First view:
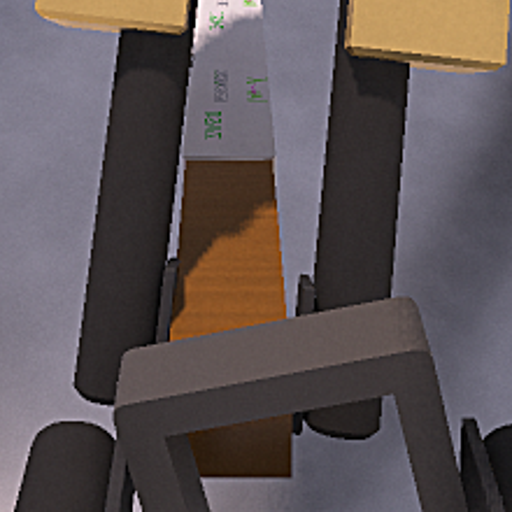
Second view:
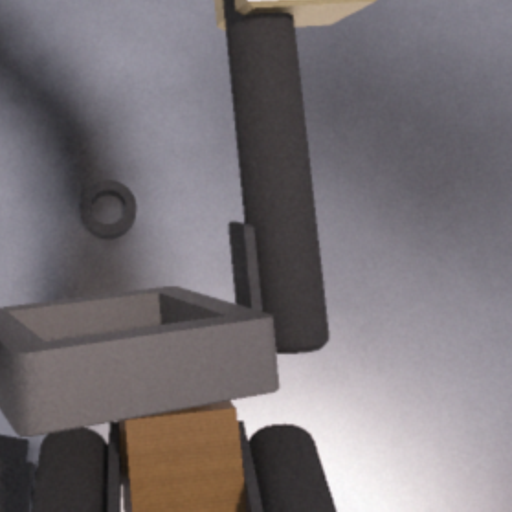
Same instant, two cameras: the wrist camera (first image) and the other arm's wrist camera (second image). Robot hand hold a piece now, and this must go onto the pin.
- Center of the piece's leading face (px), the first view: (298, 445)
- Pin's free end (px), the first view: (230, 427)
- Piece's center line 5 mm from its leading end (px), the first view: (300, 476)
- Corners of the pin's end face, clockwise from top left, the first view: (166, 375), (292, 375), (292, 478), (170, 478)
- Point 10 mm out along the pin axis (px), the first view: (230, 490)
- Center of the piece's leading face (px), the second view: (114, 380)
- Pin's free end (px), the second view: (171, 398)
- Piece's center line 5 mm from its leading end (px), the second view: (112, 346)
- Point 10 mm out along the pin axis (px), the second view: (165, 329)
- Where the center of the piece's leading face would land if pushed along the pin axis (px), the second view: (116, 405)
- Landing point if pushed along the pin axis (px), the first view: (296, 424)
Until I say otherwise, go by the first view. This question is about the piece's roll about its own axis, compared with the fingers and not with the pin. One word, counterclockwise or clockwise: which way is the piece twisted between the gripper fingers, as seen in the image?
counterclockwise
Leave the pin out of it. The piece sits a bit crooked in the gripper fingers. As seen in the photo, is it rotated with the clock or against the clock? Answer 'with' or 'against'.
against
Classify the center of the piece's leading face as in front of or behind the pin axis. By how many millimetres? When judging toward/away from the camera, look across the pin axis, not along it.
0 mm
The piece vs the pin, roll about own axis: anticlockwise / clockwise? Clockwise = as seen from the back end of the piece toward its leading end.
Anticlockwise
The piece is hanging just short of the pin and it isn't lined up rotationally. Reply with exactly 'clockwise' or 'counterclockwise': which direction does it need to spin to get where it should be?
clockwise
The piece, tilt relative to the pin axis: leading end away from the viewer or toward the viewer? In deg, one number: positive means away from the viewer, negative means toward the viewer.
0
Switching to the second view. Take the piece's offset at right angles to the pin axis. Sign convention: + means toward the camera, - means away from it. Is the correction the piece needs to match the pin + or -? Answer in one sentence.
The correction is -.
